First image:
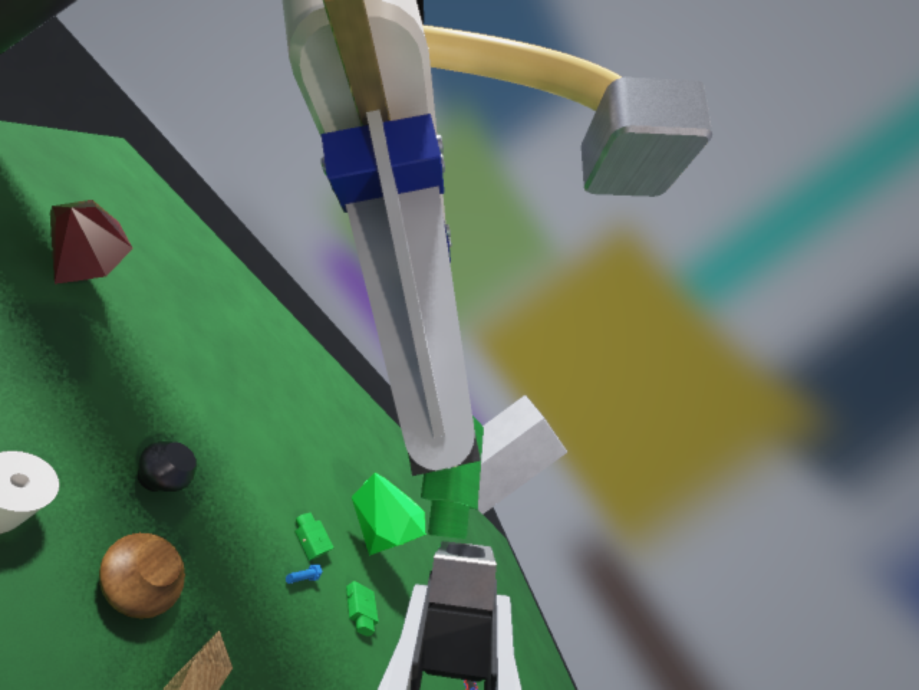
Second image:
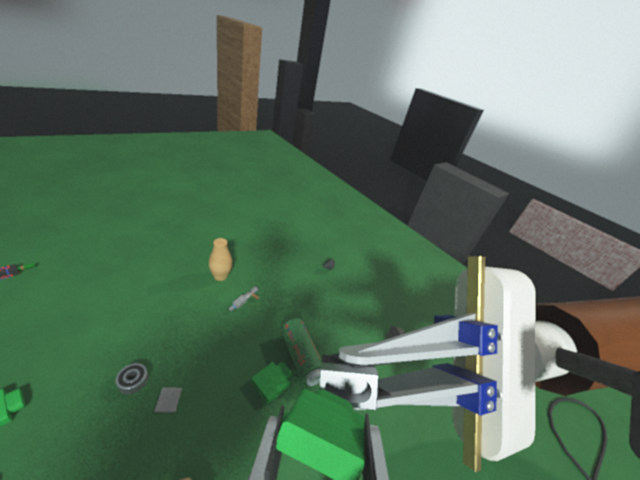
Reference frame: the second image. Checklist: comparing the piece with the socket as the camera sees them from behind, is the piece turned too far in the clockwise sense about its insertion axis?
Yes
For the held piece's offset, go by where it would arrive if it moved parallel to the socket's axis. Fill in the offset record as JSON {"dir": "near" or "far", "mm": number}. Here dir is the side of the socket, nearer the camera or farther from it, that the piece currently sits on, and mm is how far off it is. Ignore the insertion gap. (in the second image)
{"dir": "far", "mm": 5}
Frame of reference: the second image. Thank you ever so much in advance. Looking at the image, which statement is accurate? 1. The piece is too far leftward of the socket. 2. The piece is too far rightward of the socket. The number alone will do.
1
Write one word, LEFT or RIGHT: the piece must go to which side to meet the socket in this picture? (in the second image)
RIGHT
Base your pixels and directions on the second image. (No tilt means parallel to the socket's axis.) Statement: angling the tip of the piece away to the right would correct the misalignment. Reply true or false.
false
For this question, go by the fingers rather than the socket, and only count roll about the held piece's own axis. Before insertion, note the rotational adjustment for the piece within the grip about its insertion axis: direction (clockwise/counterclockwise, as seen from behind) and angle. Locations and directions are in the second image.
Counterclockwise, 16°
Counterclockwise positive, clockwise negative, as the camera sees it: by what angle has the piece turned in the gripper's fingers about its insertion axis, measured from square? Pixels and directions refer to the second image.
-16°
